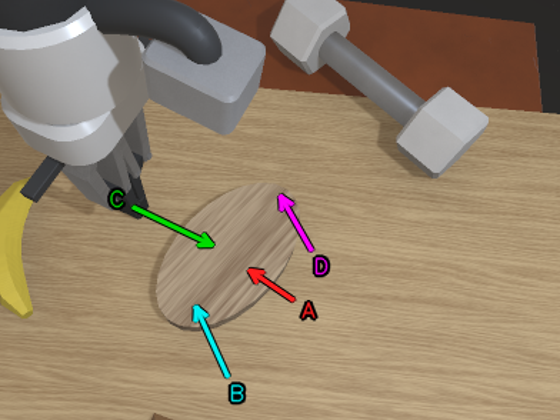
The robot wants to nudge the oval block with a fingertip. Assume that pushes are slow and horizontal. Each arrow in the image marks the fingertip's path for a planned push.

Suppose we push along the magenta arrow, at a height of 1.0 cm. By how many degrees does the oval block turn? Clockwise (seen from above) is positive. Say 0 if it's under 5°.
-23

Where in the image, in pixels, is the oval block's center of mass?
[230, 254]
